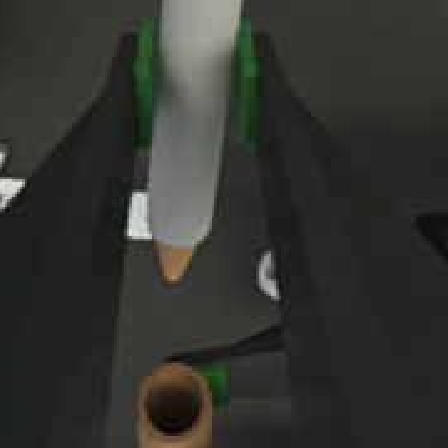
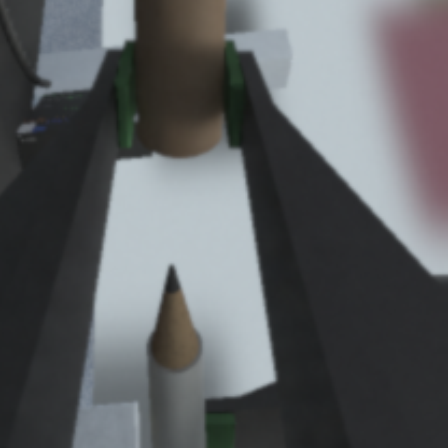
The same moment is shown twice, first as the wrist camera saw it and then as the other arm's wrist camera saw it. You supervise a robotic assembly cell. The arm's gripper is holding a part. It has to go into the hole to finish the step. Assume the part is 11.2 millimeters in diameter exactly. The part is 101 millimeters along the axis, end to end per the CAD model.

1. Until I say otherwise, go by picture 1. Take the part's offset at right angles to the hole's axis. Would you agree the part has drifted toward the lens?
No
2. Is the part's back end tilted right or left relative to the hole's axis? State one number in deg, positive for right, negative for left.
6
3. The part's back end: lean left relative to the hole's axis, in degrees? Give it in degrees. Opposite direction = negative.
-6
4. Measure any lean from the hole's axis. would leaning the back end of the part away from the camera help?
yes
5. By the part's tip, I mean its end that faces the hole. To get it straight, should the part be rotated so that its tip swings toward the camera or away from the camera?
Toward the camera
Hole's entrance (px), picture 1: (173, 400)
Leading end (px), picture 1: (170, 288)
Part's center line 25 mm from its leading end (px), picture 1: (181, 187)
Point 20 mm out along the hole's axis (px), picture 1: (171, 333)
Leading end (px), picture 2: (171, 266)
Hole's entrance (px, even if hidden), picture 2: (179, 132)
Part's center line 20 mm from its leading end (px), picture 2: (175, 354)
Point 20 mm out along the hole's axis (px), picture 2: (179, 224)
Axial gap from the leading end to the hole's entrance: 2.97 cm
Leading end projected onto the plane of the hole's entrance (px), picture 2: (171, 132)
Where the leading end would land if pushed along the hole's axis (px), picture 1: (174, 392)
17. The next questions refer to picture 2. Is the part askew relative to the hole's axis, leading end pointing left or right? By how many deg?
2° left
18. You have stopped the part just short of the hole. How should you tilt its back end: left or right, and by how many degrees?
Left, 2°
